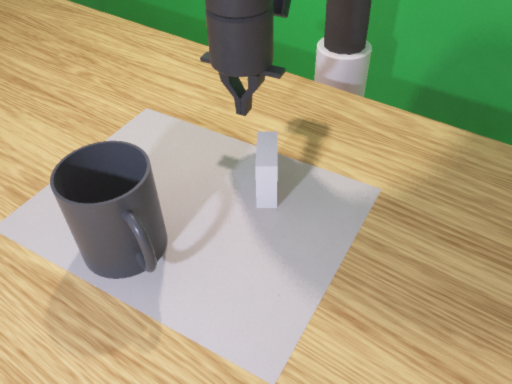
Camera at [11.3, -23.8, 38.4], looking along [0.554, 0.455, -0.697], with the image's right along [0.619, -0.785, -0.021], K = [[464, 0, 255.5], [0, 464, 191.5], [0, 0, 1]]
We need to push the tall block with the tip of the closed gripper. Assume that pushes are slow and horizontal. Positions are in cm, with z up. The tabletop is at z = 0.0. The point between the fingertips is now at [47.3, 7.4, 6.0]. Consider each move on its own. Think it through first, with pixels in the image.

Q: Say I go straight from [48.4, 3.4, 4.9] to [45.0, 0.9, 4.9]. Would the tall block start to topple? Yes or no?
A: Center of mass: [267, 169]
Path: [275, 125] to [274, 147]
The push is 4.9 cm up, and the edge of the base is 3.1 cm past the center of mass.
Tipping takes table friction over about 0.6, and most tables have less.
Answer: No

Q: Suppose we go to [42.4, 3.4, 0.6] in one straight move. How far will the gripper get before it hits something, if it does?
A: Path of the gripper's tip: [244, 111] to [245, 178]
Height above the table: 6.0 cm to 0.6 cm
After 5.0 cm, a finger hits the tall block at [257, 131].
Answer: About 5.0 cm
